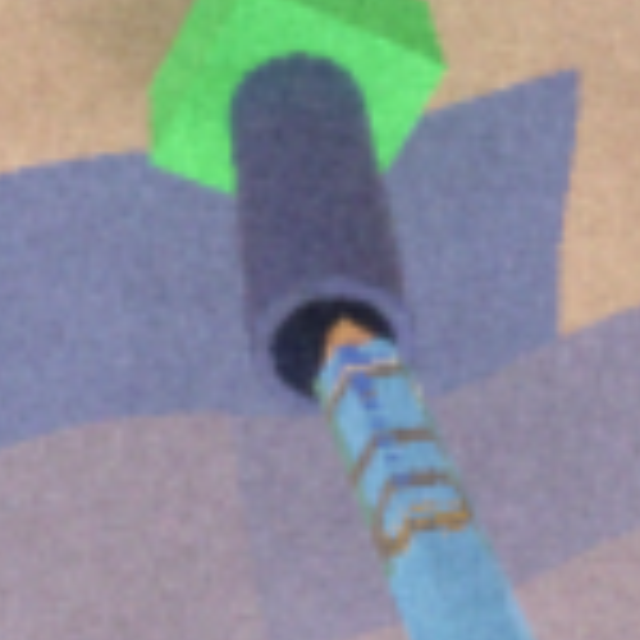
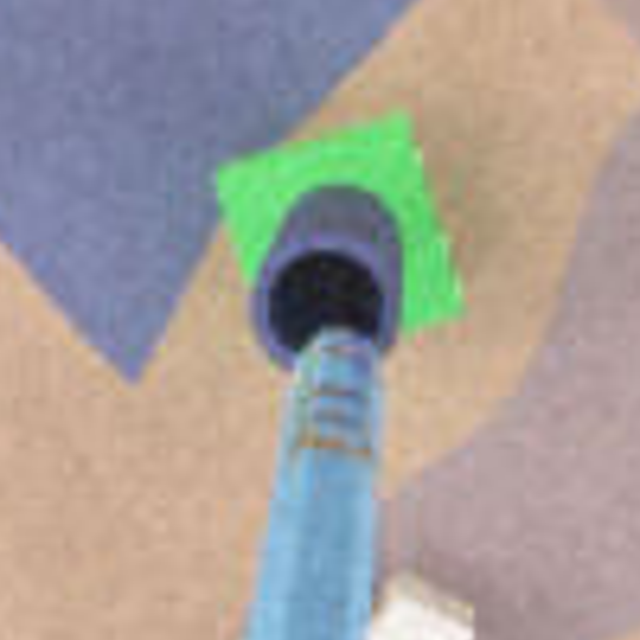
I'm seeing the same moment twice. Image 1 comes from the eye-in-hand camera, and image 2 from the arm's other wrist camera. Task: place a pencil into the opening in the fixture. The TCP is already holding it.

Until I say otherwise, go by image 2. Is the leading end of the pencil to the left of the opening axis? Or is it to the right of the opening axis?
right
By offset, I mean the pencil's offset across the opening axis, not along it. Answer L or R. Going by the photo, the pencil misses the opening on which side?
R
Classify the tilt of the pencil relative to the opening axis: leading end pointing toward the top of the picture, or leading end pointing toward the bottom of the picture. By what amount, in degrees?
up, 8 degrees
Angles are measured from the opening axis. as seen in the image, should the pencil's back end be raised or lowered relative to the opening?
it should be raised.
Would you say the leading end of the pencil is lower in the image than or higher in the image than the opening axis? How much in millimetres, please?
lower, 3 mm
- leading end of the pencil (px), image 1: (338, 322)
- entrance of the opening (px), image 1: (333, 349)
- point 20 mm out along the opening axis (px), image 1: (351, 470)
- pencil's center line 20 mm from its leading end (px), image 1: (380, 421)
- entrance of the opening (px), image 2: (325, 307)
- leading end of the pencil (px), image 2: (344, 333)
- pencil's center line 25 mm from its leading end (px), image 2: (335, 415)
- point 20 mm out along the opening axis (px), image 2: (318, 339)
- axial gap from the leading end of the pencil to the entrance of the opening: 0 mm
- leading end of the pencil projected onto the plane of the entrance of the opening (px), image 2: (344, 333)
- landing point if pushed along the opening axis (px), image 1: (338, 321)
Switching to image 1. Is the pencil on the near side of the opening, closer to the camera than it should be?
Yes
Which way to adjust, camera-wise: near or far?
Far.
